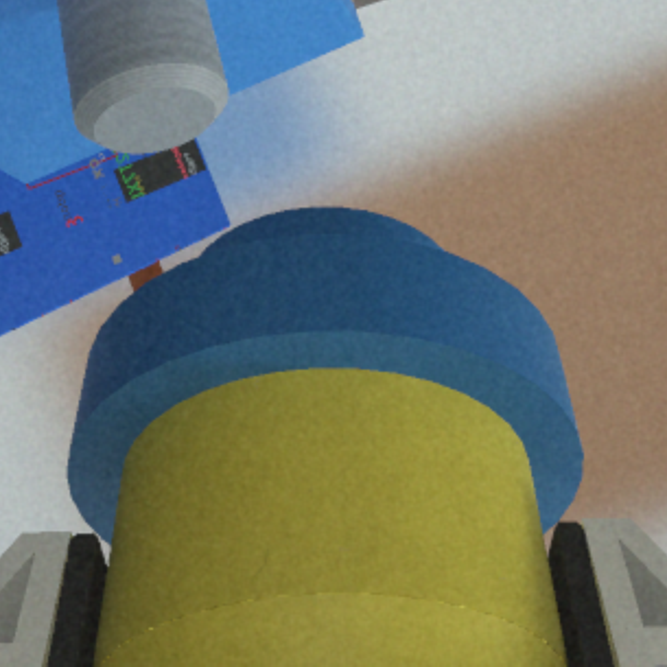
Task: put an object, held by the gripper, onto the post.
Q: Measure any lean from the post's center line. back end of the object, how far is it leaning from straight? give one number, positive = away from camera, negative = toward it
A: -19°
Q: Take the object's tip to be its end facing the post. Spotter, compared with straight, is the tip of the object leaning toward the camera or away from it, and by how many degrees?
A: Away from the camera, 19°
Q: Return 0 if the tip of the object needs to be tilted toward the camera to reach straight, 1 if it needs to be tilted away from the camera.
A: 0
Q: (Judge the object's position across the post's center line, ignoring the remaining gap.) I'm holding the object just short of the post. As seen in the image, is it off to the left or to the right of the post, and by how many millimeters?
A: To the right, 13.3 mm
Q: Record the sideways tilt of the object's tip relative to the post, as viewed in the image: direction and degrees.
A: Right, 13°
